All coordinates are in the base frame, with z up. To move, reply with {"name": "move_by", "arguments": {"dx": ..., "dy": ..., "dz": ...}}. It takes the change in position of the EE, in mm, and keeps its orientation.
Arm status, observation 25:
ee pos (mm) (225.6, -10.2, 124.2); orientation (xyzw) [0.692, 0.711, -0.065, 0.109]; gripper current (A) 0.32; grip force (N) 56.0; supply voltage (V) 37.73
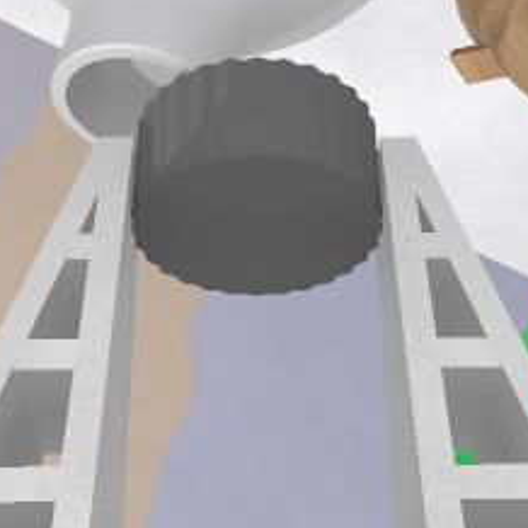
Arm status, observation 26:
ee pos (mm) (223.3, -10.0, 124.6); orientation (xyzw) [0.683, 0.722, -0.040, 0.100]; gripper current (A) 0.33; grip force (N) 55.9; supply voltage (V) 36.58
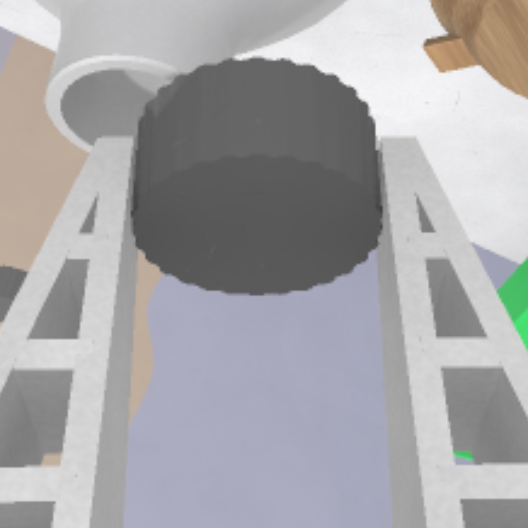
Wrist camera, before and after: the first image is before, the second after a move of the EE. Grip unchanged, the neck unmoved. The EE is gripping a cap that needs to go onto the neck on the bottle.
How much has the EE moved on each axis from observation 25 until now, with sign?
(-2.3, 0.2, 0.4)
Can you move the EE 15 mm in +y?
{"name": "move_by", "arguments": {"dx": 0.0, "dy": 15.0, "dz": 0.0}}
